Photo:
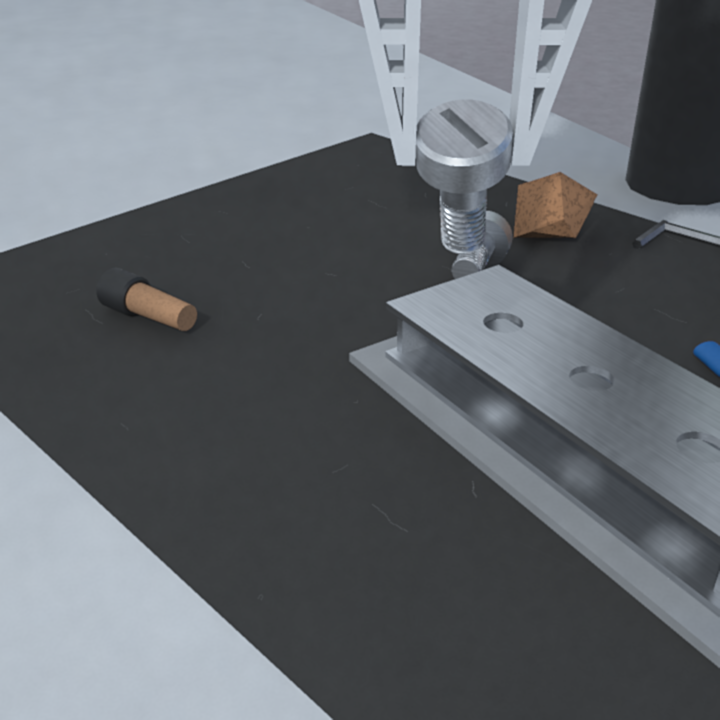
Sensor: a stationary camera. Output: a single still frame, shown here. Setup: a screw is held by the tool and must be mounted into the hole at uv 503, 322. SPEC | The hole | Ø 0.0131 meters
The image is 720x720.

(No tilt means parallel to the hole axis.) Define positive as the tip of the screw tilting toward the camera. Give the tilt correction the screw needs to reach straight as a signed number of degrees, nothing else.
23.2
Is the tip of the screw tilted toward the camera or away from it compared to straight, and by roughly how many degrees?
Away from the camera, 23.2°
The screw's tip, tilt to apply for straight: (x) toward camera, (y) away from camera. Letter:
x
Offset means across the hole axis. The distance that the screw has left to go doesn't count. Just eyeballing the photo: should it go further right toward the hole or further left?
It should go further right.
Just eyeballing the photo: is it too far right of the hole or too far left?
It's too far left.
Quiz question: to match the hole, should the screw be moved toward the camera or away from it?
Away from it
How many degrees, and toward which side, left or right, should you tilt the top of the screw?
1.9 degrees, right
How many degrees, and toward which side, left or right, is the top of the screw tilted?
1.9 degrees, left
